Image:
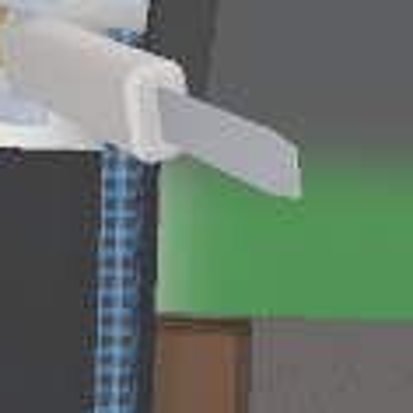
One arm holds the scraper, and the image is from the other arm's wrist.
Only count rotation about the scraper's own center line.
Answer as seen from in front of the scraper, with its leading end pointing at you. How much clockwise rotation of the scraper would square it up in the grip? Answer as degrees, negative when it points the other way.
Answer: 15.8

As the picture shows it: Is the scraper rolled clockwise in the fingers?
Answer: no

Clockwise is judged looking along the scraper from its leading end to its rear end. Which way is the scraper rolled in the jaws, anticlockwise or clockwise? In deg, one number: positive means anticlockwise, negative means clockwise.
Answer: 15.8

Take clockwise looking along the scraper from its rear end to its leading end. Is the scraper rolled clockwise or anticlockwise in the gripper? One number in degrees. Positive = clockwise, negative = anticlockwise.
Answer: 15.8
